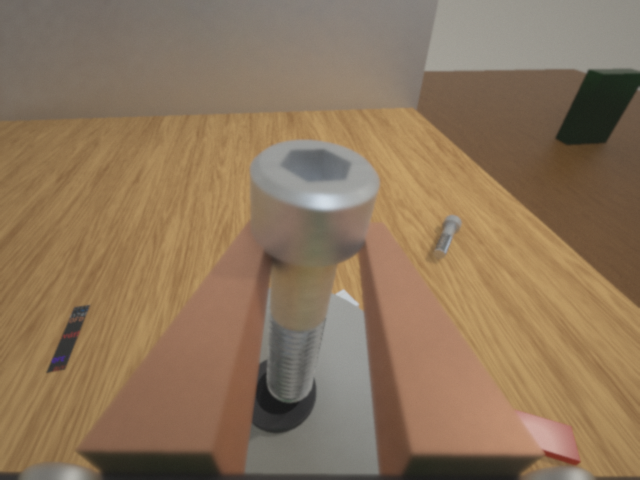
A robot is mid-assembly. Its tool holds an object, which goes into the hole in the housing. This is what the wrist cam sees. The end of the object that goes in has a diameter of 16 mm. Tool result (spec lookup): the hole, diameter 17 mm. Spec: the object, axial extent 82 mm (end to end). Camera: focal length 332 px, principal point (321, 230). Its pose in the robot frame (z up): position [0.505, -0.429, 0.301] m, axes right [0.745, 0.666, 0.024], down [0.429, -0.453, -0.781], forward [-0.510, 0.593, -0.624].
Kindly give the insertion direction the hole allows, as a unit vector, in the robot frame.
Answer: [0.00, 0.00, -1.00]
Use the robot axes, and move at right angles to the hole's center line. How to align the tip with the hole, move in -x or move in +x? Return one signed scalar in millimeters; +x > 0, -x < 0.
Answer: -3
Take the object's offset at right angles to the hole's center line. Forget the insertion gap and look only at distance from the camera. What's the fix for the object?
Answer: Move it away from the camera.
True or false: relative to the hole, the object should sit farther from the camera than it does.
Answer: True
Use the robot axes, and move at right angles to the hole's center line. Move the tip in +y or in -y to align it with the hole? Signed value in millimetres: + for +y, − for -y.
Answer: -2
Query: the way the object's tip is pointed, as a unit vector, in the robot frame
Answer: [-0.07, -0.07, -1.00]
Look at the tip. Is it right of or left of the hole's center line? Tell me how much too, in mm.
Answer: Right, 4 mm
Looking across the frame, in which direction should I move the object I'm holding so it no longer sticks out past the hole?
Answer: To the left.
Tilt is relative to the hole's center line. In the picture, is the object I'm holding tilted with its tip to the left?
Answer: Yes
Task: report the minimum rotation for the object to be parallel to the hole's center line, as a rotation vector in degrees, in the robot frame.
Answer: [4, -4, 0]
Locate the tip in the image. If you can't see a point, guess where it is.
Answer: (289, 379)
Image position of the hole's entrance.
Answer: (279, 389)
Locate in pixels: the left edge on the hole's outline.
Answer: (255, 393)
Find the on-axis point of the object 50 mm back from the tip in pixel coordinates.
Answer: (302, 279)
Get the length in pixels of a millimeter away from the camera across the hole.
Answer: 2.8
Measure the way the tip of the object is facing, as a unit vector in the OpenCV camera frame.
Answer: [-0.12, 0.78, 0.62]
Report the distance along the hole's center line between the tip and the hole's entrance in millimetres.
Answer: 8 mm
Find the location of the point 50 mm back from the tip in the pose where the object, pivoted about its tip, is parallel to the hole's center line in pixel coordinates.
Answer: (282, 278)
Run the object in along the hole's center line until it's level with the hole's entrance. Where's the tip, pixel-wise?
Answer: (290, 390)
